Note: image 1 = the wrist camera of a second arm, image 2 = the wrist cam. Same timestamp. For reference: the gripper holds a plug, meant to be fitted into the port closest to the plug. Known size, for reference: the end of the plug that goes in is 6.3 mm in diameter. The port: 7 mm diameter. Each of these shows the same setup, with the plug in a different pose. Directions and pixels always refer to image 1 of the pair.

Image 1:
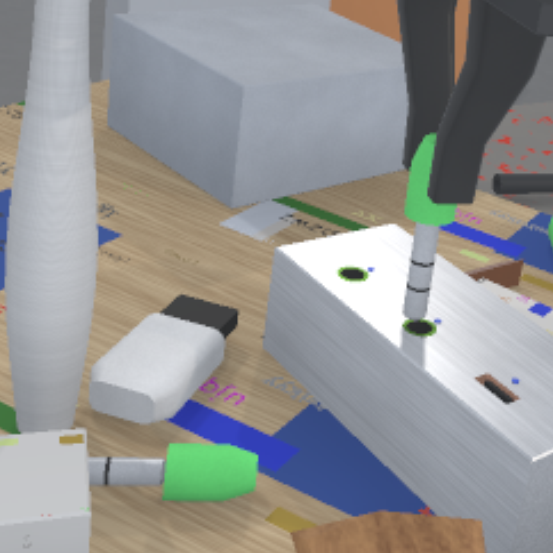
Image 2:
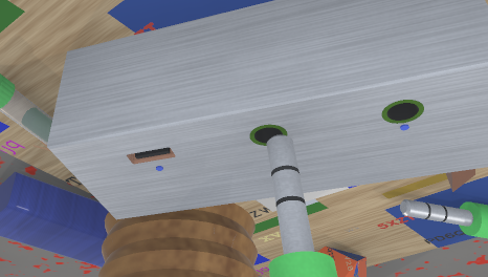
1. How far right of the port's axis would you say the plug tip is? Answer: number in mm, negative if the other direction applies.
-2
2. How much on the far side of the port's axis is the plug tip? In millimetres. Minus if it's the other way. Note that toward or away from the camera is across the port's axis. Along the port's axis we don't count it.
2
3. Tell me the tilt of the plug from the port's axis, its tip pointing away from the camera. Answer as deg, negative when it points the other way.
-1
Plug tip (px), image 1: (414, 316)

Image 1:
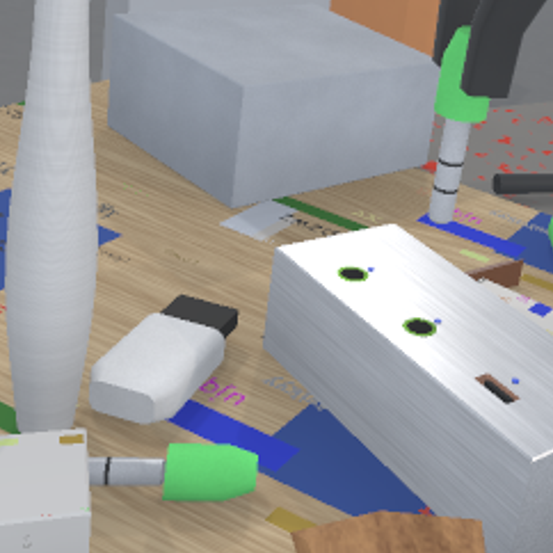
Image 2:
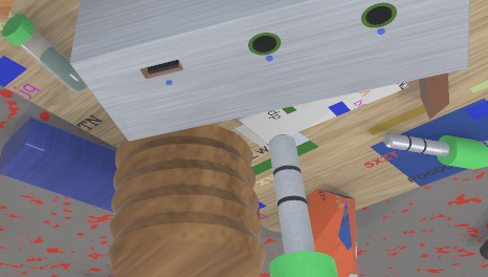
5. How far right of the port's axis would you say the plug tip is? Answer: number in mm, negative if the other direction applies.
0
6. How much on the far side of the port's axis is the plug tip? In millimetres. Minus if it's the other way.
0
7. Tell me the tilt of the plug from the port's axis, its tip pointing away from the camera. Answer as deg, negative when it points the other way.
1
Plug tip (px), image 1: (439, 220)

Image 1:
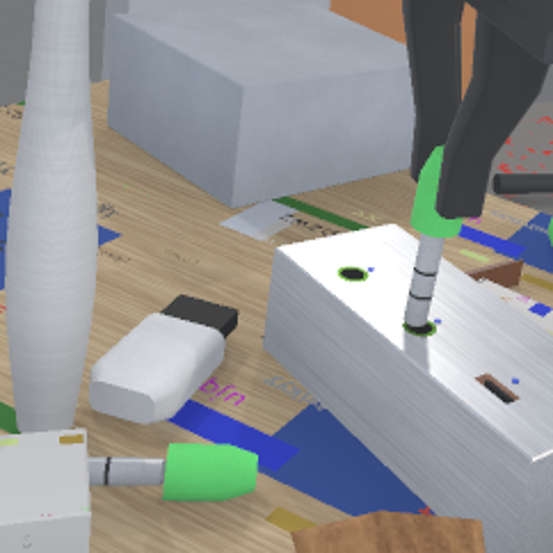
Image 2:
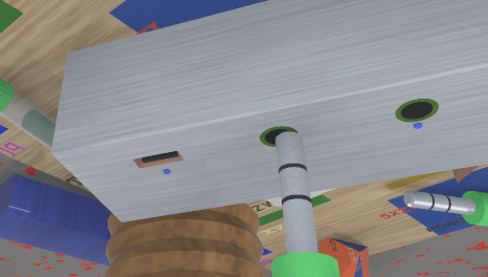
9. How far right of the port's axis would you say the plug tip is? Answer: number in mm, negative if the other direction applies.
-2
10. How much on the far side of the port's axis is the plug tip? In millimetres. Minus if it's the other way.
2
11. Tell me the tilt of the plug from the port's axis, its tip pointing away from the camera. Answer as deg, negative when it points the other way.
2
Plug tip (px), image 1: (414, 322)

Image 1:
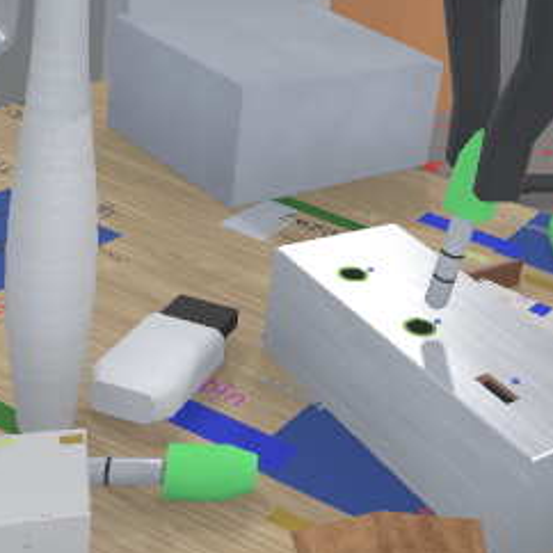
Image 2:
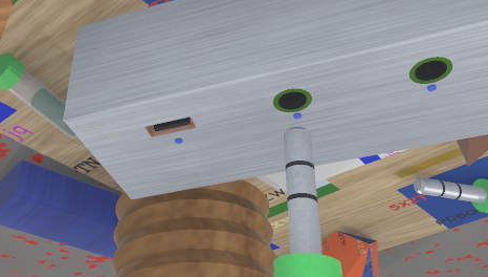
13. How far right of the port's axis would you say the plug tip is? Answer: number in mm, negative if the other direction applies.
3
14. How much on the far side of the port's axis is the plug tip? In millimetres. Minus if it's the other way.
2
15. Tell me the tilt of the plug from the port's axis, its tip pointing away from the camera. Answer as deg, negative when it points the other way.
2
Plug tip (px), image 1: (434, 304)
